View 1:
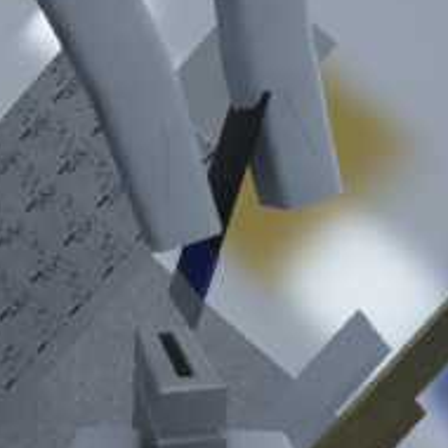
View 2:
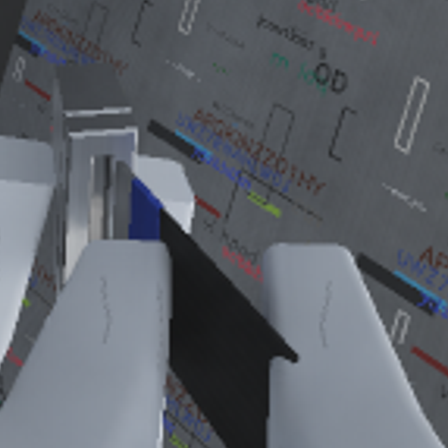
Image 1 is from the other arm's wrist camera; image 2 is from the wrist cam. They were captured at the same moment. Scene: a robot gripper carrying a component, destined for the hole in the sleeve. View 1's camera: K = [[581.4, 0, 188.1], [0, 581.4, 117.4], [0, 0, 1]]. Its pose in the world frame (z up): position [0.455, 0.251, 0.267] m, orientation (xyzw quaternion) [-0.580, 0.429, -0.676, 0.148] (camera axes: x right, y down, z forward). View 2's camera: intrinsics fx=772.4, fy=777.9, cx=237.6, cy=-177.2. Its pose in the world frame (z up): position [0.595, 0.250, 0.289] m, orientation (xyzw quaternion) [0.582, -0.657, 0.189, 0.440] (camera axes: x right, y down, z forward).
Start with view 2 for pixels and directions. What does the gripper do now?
Swing the component's back end 15 deg left and 8 deg to the near side, pivoting on its tip. Move the component 2 mm left and 2 mm to the far side. Then slide it straight in.
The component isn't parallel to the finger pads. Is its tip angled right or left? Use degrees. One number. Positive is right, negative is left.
-33
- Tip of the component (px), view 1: [180, 309]
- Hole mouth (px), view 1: [175, 352]
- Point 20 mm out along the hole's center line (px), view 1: [178, 203]
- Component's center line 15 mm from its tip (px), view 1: [213, 206]
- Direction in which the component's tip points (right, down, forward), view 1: [-0.31, 0.95, -0.04]
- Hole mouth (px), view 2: [99, 222]
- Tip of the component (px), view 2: [116, 221]
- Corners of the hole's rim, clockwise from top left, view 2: [93, 158], [110, 157], [104, 285], [87, 288]
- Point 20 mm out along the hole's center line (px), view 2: [125, 339]
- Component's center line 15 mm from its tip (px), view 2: [182, 305]
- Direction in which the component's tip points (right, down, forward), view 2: [-0.55, -0.11, 0.82]
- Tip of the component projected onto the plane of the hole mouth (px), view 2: [110, 199]
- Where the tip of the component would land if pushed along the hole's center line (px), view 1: [179, 344]
